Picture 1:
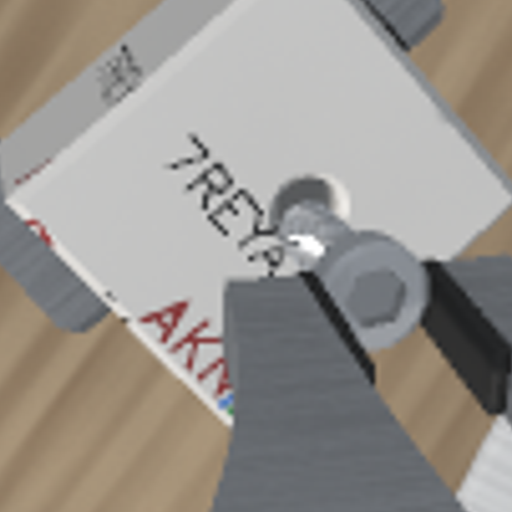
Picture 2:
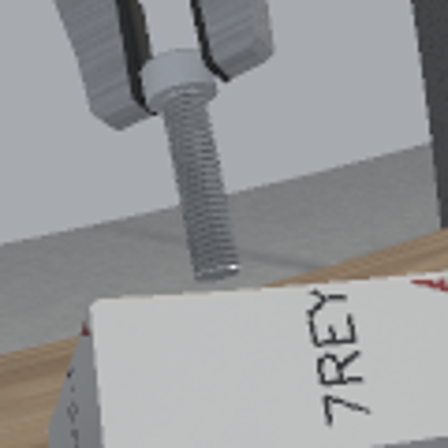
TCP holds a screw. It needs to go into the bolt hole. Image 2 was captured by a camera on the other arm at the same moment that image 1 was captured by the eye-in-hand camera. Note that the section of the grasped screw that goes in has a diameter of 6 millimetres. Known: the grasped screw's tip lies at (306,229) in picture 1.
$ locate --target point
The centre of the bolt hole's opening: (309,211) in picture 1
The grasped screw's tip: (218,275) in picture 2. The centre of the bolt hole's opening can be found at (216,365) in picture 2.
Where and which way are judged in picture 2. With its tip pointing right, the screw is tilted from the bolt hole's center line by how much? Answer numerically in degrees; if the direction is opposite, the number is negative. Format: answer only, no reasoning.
+1
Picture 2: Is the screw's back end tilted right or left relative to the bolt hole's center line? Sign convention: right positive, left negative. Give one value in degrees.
-1
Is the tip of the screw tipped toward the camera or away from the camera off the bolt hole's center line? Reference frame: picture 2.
away
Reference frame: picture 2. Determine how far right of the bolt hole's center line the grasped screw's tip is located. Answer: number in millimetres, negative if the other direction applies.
+1.9
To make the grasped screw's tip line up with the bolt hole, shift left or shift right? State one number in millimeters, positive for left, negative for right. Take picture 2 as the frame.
+1.9
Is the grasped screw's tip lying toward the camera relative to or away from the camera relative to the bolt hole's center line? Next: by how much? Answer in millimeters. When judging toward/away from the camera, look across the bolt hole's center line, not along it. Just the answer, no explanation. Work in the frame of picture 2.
toward, 3.2 mm
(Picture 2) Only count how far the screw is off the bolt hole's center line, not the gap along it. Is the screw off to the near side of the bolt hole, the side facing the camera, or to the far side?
near
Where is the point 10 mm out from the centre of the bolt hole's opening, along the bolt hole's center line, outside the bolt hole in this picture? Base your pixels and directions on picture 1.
(334,246)
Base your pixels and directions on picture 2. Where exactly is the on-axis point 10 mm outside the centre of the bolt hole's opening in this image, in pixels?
(204,289)
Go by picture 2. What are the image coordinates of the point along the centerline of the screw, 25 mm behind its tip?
(179,87)
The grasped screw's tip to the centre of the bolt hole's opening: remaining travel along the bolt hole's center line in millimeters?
10.1 mm
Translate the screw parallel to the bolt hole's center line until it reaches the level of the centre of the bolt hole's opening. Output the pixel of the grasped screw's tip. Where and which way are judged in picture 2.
(230,353)
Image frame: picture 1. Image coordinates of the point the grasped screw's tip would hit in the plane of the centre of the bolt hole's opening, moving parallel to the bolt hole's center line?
(282,194)
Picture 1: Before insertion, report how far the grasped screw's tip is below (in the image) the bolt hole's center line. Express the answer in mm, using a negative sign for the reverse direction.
-2.1
